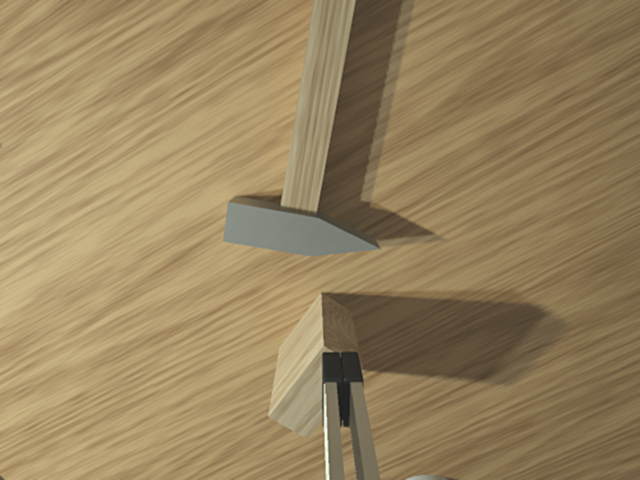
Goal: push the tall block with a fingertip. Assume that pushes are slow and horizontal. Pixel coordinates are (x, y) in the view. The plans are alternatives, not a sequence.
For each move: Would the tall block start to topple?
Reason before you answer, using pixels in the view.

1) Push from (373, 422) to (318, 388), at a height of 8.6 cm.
Center of mass: (314, 357)
The push is 8.6 cm up, and the edge of the base is 1.7 cm past the center of mass.
Tipping takes table friction over about 0.2, and most tables have more.
Answer: Yes

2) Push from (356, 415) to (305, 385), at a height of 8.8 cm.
Center of mass: (314, 357)
The push is 8.8 cm up, and the edge of the base is 1.7 cm past the center of mass.
Tipping takes table friction over about 0.2, and most tables have more.
Answer: Yes

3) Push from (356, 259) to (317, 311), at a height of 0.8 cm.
Center of mass: (314, 357)
The push is 0.8 cm up, and the edge of the base is 3.5 cm past the center of mass.
Tipping takes table friction over about 4.4, and most tables have less.
Answer: No
